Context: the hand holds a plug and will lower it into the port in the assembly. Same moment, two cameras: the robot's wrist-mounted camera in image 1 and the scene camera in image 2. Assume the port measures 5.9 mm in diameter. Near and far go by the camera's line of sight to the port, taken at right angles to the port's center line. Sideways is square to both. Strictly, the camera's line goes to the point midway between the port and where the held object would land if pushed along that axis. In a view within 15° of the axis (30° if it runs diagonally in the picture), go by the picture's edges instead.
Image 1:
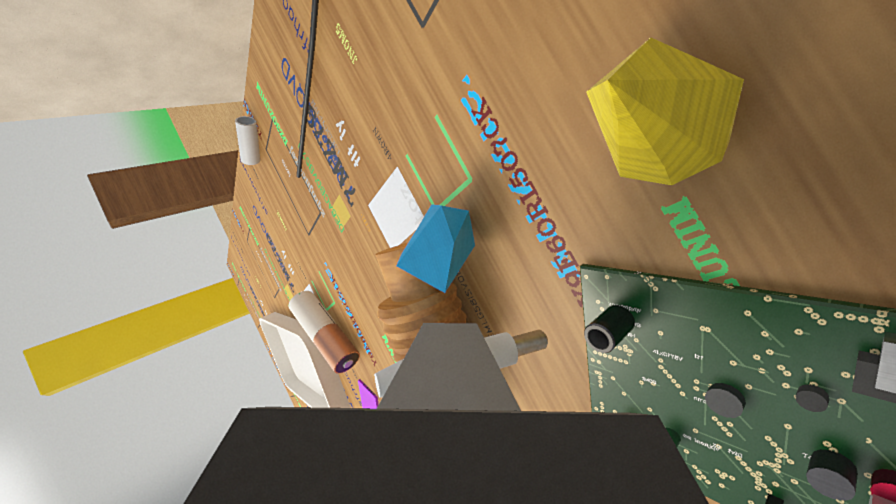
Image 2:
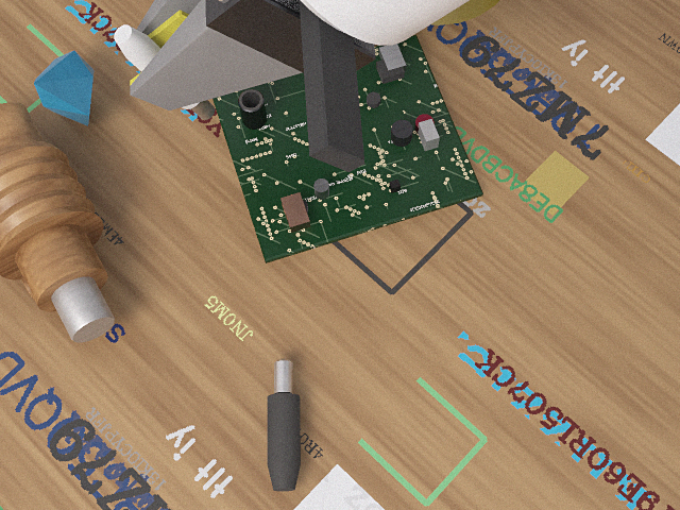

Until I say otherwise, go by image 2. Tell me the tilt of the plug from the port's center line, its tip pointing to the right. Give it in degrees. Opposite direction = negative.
21
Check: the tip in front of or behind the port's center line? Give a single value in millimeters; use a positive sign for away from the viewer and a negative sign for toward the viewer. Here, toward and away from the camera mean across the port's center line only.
-3
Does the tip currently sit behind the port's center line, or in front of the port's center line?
in front
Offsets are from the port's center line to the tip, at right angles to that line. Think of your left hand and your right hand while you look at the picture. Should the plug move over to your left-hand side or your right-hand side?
It should move over to the right-hand side.
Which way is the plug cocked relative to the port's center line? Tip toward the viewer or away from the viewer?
toward
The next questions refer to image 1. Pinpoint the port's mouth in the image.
(598, 339)
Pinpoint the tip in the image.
(543, 338)
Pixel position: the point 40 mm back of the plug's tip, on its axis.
(405, 377)
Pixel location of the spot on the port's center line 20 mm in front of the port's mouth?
(554, 381)
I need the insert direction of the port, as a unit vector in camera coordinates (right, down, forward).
[0.73, -0.33, 0.60]
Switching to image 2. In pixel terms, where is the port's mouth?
(250, 99)
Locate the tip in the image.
(208, 113)
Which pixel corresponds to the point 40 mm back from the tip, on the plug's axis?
(137, 47)
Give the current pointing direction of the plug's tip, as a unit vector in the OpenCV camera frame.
[0.38, 0.34, 0.86]
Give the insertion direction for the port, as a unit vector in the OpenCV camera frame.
[0.02, 0.37, 0.93]
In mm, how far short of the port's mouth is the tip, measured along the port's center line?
4 mm
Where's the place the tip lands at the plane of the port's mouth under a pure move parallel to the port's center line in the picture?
(210, 118)
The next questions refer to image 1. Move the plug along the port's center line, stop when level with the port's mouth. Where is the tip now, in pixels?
(551, 332)
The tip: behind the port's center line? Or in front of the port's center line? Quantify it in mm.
behind, 11 mm
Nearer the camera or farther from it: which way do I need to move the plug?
Nearer the camera.
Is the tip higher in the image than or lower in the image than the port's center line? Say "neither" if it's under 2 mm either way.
higher
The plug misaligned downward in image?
No
